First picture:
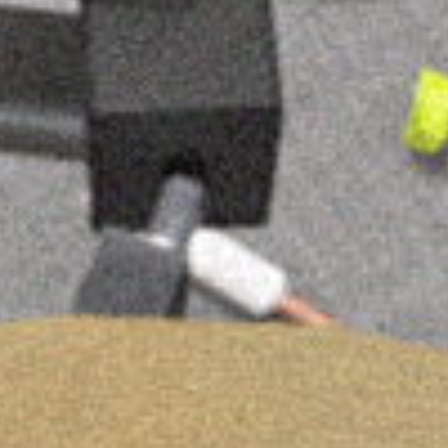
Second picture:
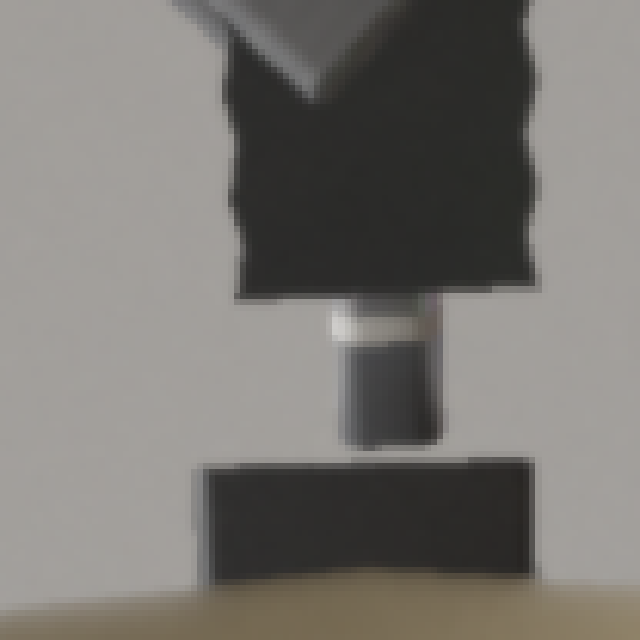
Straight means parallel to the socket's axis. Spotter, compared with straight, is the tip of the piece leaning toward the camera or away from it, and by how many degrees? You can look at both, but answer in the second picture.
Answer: Away from the camera, 23°

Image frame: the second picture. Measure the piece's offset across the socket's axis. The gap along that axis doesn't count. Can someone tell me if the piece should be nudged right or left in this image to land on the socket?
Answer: It should be nudged left.

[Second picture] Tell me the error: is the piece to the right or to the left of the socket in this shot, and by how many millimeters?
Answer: To the right, 1.5 millimeters

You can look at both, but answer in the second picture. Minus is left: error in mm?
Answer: 1.5 mm
